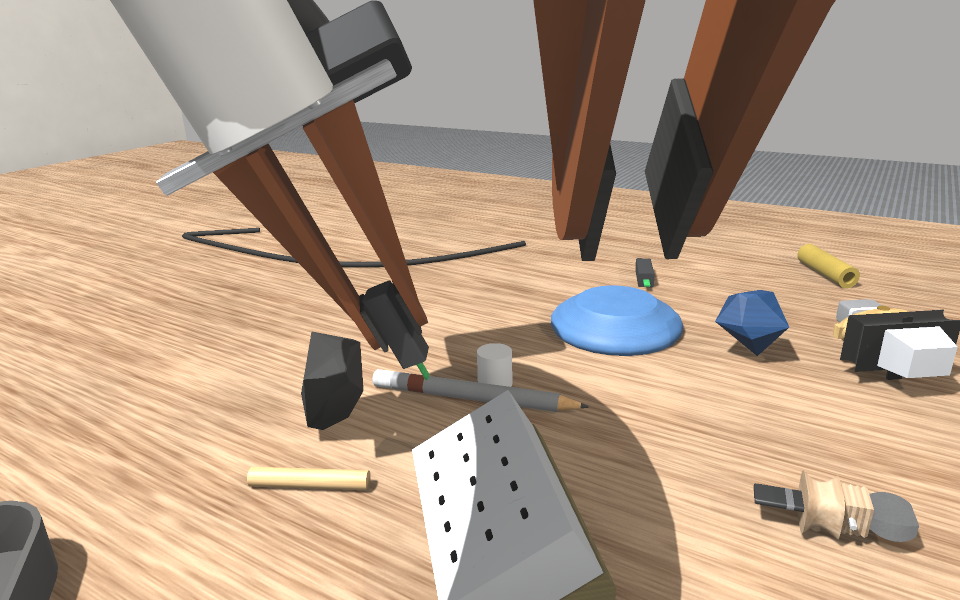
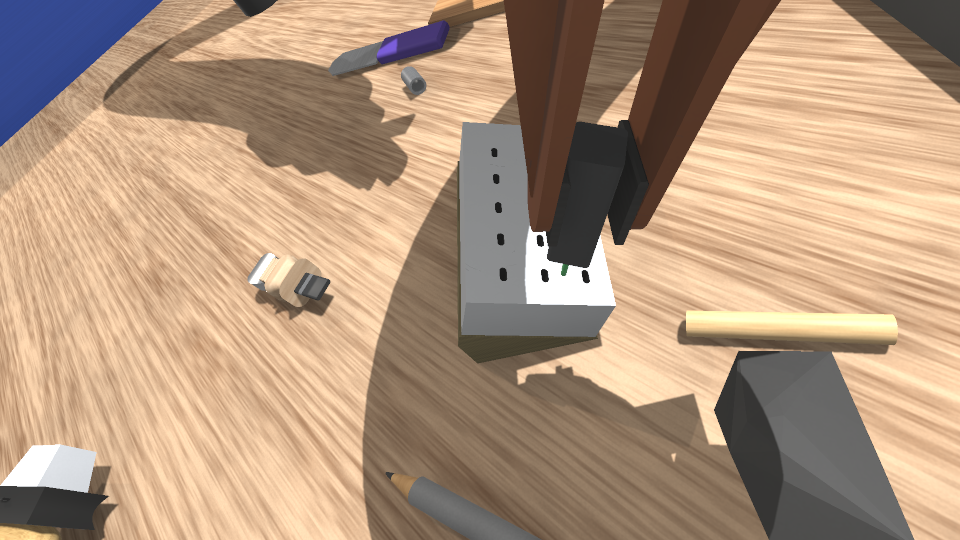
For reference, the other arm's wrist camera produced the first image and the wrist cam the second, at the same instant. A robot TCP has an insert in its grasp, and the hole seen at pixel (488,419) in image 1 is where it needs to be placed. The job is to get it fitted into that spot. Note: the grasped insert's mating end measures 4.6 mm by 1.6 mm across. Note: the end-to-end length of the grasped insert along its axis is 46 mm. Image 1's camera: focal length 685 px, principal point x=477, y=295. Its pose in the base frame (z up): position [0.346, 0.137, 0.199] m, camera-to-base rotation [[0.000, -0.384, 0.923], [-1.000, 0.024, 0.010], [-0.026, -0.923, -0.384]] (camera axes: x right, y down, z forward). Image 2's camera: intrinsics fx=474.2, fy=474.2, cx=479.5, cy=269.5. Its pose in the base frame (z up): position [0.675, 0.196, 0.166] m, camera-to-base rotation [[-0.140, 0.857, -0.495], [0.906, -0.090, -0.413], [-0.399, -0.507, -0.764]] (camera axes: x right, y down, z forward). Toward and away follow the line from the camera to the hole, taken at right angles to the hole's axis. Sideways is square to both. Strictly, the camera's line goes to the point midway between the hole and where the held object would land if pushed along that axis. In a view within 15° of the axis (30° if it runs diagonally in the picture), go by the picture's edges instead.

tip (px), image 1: x=427, y=377
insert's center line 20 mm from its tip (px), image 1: x=406, y=340
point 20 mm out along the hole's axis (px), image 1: x=464, y=386
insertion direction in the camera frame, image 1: [0.50, 0.76, 0.42]
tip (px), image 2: x=564, y=269
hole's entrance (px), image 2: x=503, y=274
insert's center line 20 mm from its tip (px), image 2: x=576, y=224
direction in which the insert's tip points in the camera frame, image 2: [0.00, 0.56, 0.83]
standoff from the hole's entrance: 24.8 mm
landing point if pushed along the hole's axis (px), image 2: x=545, y=312
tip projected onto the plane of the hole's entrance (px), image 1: x=457, y=416

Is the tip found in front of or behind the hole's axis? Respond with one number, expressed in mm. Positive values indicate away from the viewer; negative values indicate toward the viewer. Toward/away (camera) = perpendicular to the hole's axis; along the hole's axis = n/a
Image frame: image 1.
+16.7

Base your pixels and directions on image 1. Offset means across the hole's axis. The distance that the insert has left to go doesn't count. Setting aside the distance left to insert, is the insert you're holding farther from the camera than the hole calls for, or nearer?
Farther

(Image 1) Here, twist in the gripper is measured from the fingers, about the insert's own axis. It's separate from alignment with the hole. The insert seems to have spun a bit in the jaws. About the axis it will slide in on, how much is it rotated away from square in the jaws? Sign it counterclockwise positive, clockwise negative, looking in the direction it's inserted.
-16°

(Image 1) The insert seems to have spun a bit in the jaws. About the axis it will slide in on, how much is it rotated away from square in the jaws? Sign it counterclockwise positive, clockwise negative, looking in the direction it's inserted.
-16°

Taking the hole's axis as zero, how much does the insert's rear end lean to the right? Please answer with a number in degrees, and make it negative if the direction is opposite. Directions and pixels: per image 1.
+5

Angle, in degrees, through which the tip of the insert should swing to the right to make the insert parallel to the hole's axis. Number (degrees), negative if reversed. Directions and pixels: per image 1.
+5

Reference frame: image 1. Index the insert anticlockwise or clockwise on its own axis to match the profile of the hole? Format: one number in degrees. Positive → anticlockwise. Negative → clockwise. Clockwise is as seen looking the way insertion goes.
+16

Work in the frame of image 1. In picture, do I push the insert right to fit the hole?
Yes

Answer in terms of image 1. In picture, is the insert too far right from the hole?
No

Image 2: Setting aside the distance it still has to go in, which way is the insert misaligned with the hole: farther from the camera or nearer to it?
Nearer

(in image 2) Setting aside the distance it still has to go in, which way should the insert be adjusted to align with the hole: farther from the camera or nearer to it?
Farther

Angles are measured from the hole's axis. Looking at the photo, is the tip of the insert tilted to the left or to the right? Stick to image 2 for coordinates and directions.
To the right.
